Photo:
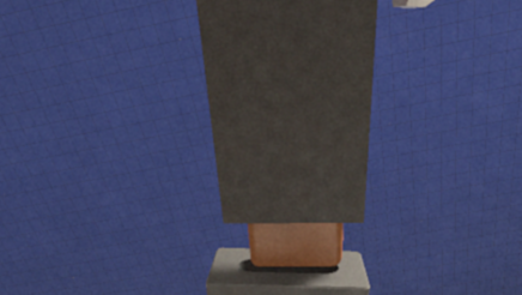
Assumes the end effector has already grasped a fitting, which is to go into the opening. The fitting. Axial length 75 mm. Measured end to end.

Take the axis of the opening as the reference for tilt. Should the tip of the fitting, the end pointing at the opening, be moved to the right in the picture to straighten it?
No
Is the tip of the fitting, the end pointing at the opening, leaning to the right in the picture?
Yes
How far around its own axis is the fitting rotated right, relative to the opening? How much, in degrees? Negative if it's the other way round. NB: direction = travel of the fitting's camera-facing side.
-2.1
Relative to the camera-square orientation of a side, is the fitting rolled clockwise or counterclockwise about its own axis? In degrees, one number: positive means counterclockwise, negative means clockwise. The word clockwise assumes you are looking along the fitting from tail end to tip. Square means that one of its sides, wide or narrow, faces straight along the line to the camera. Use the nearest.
-2.5
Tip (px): [296, 262]
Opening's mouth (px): [288, 266]
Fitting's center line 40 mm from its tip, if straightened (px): [302, 60]
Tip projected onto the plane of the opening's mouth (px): [296, 267]
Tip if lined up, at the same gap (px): [289, 260]
